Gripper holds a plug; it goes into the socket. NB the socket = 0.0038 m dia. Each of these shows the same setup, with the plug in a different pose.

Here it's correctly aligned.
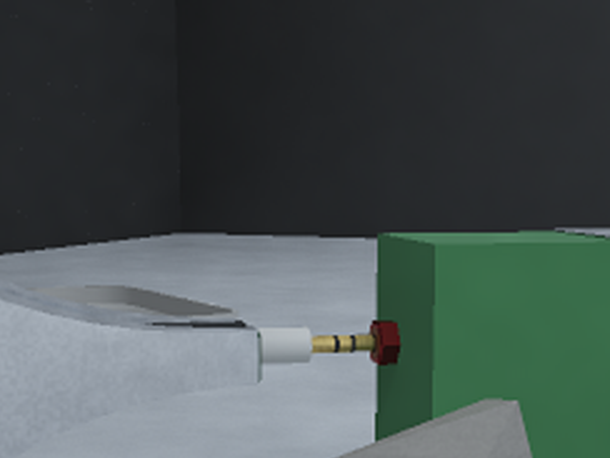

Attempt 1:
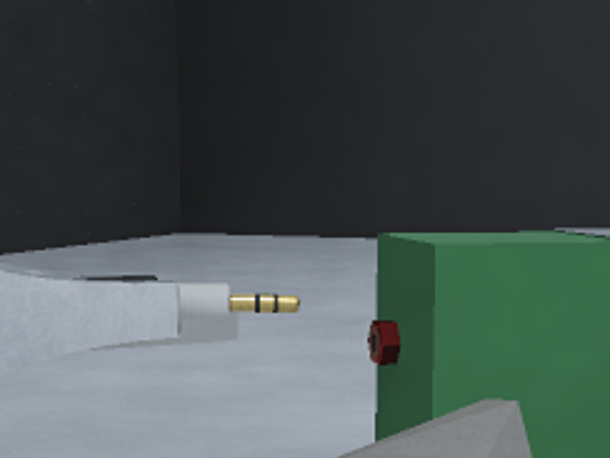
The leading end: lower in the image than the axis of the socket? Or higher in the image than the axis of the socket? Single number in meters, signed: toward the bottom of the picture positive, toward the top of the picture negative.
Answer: -0.0082

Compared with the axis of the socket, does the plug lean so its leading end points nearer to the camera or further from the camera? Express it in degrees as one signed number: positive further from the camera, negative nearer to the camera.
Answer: -12

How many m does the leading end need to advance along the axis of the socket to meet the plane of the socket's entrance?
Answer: 0.0158 m

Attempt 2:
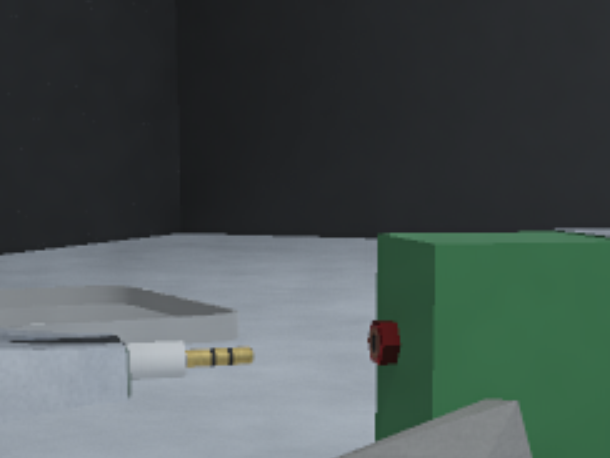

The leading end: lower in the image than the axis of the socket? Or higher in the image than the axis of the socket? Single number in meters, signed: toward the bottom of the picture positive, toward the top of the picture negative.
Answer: +0.0016

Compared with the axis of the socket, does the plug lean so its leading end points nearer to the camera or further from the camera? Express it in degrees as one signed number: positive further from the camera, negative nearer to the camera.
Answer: -1

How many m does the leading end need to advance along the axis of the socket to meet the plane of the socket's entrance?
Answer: 0.0249 m

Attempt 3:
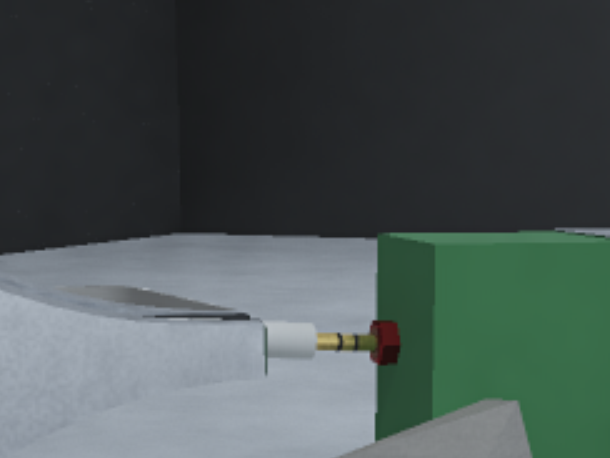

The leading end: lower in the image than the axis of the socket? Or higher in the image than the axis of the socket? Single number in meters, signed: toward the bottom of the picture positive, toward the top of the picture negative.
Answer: +0.0001

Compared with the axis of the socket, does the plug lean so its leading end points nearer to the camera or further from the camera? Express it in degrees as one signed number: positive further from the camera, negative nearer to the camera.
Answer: +6

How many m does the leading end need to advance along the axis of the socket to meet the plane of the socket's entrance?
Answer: 0.0003 m

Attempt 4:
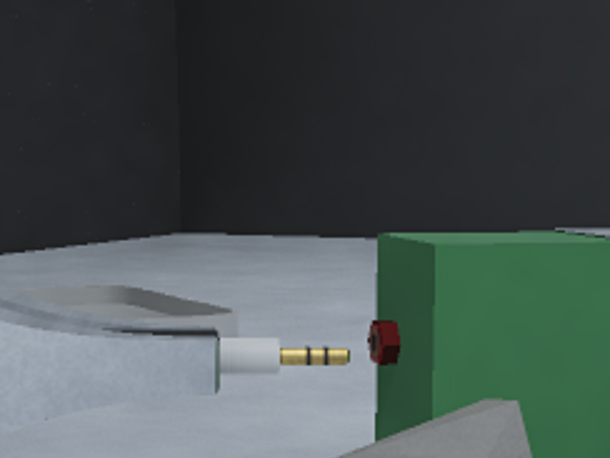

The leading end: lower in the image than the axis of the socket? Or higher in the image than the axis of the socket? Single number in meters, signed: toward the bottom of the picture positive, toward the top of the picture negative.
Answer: +0.0025

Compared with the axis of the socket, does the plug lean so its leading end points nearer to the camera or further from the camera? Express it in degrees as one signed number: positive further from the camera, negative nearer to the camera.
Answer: -11

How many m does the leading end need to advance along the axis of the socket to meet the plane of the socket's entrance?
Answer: 0.0073 m

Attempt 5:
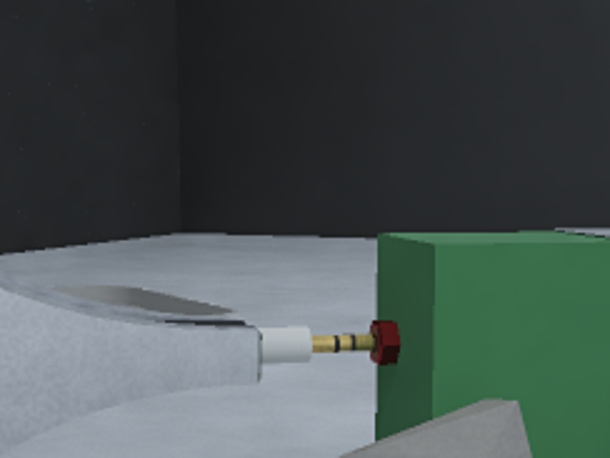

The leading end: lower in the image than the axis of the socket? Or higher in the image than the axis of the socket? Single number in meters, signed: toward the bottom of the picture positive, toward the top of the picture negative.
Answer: -0.0001

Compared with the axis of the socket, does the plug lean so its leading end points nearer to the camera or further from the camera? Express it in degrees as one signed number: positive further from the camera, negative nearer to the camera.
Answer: 0

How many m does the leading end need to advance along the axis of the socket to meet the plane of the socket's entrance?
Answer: 0.0002 m

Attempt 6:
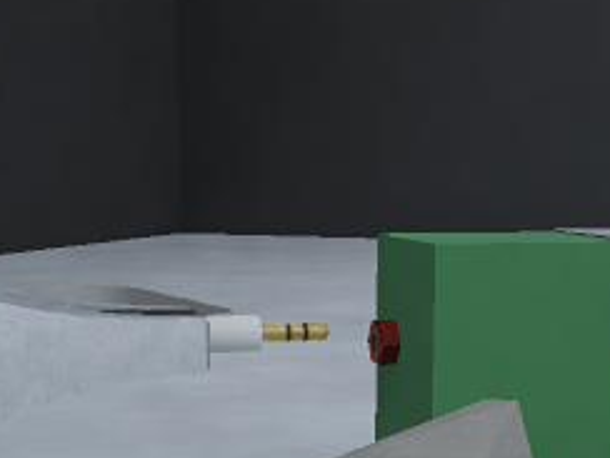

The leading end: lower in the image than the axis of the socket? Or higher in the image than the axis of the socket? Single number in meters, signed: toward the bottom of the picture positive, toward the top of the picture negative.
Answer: -0.0026

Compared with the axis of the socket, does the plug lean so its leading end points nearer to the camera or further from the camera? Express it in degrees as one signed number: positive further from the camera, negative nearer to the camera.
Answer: -2

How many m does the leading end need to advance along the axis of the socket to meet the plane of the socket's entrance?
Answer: 0.0097 m

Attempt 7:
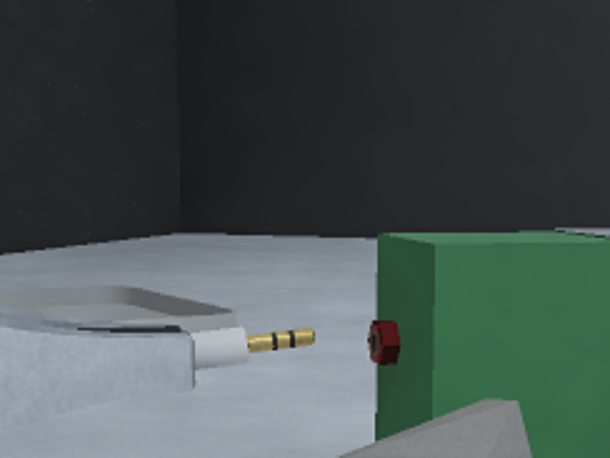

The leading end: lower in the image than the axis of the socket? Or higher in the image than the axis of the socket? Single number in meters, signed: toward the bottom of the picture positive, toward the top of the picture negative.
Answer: -0.0017

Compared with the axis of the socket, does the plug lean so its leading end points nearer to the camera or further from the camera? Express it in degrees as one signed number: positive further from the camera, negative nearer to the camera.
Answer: -3

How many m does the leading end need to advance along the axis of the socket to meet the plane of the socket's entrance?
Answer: 0.0136 m
